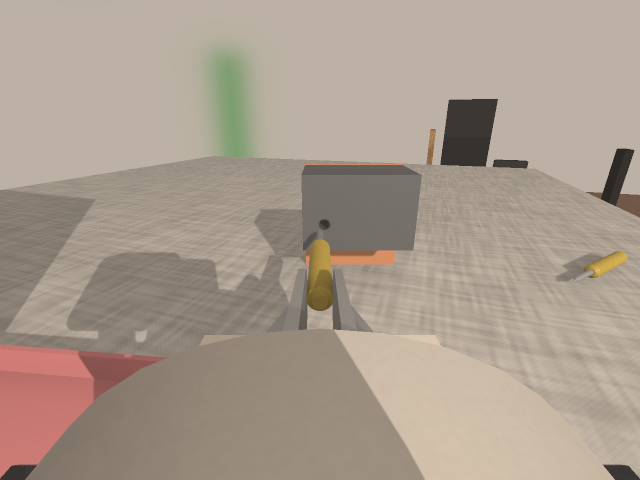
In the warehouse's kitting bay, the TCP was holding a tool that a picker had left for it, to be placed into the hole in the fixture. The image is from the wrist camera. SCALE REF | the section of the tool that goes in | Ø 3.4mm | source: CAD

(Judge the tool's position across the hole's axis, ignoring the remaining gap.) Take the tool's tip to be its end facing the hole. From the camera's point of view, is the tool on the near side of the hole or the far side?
The far side.

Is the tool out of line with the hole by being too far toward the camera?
No

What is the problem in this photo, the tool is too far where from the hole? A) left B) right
A
